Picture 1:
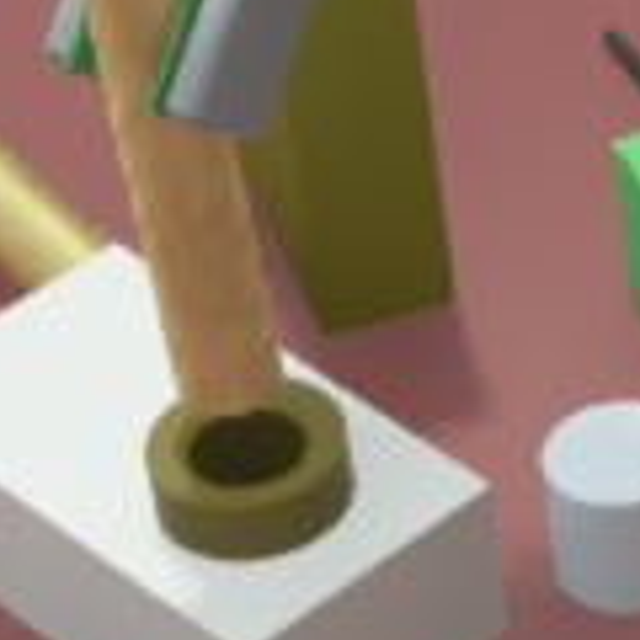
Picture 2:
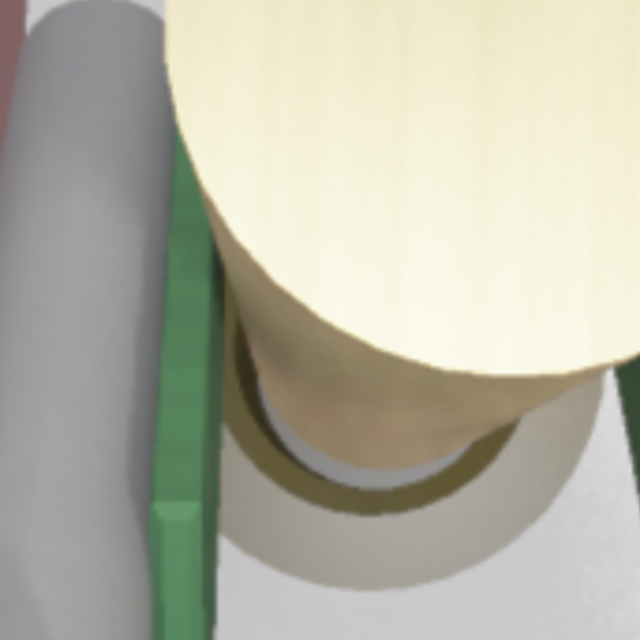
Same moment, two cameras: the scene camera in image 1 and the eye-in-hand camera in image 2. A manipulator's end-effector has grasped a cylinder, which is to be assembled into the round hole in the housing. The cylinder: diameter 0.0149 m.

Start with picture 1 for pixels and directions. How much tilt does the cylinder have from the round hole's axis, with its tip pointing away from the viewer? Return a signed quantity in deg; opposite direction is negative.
-1
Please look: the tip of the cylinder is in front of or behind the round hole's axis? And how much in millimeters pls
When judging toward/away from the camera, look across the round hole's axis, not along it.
behind, 0.7 mm
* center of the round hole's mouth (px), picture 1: (245, 440)
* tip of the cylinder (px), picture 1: (230, 381)
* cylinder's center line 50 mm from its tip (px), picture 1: (163, 86)
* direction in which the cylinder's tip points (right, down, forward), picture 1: [0.07, 0.78, 0.62]
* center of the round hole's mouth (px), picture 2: (372, 342)
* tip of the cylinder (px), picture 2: (386, 330)
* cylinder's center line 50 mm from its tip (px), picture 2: (426, 230)
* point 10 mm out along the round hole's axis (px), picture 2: (369, 332)
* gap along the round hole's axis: 10.3 mm
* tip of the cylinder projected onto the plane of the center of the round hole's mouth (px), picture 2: (388, 341)
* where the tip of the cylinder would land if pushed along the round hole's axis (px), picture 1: (240, 437)
